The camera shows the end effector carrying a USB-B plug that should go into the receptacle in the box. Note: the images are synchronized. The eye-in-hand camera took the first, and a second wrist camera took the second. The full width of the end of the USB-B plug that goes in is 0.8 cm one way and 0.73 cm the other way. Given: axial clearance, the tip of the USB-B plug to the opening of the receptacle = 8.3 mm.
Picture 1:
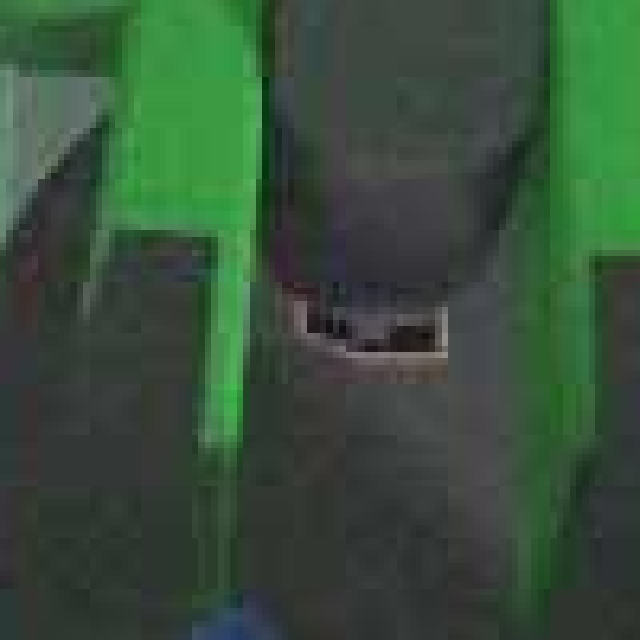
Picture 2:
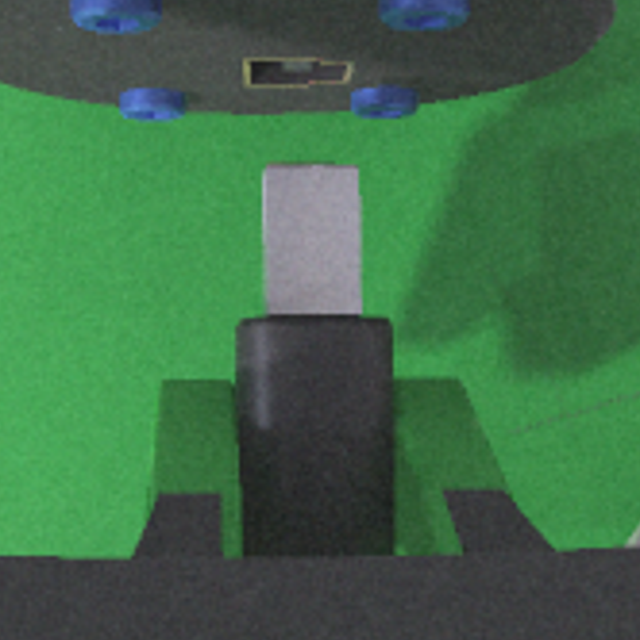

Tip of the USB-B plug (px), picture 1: (367, 259)
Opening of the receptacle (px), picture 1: (373, 285)
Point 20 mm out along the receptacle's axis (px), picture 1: (396, 180)
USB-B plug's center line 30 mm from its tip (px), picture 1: (400, 68)
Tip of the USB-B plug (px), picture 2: (309, 170)
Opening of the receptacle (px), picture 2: (297, 72)
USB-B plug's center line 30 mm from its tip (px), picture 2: (313, 545)
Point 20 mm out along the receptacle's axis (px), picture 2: (300, 316)
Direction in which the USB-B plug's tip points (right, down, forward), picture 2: [-0.01, -0.98, 0.17]
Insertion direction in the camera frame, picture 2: [0.00, -0.98, 0.17]
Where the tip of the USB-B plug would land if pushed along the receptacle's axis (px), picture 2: (308, 70)
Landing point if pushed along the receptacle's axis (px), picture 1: (359, 298)

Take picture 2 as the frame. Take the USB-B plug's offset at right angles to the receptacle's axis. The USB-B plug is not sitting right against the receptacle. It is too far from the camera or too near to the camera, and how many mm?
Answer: Too near to the camera, by 0.8 mm.

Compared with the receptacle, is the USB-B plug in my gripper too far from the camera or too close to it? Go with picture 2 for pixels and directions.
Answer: It's too close to the camera.

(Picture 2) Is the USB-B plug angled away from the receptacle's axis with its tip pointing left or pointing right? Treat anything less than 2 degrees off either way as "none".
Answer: none

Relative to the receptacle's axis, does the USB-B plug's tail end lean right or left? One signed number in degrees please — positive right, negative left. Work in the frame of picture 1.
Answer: -0.3
